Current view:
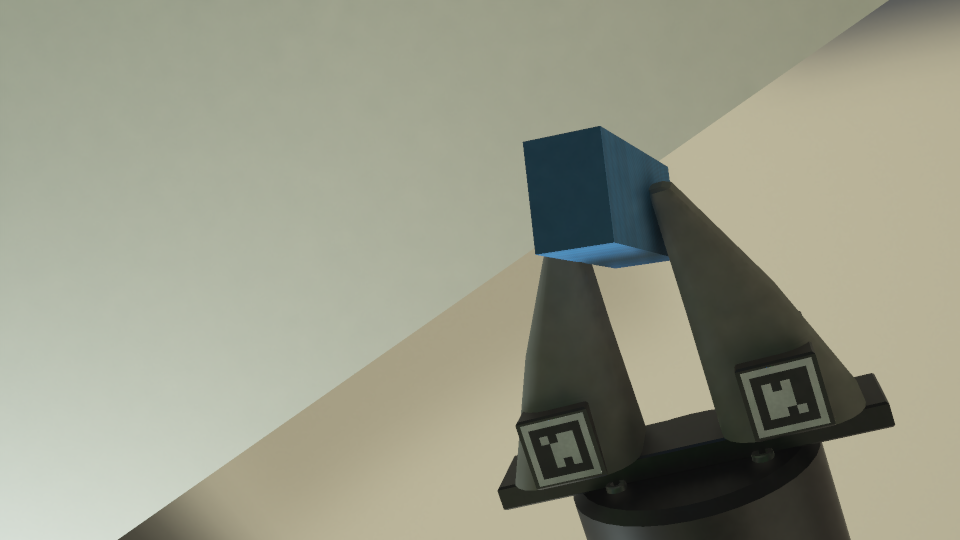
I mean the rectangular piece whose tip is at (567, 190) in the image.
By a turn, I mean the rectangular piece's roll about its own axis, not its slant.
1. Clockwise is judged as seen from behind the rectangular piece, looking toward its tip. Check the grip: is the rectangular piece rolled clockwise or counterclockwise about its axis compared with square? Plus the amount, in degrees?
8 degrees counterclockwise

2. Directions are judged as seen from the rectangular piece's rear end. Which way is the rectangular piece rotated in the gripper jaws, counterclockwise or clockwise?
counterclockwise

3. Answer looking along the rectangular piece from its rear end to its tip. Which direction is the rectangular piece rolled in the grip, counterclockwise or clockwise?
counterclockwise

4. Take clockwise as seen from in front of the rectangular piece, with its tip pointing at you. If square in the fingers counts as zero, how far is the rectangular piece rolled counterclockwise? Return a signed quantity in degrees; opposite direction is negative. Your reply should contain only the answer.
-8
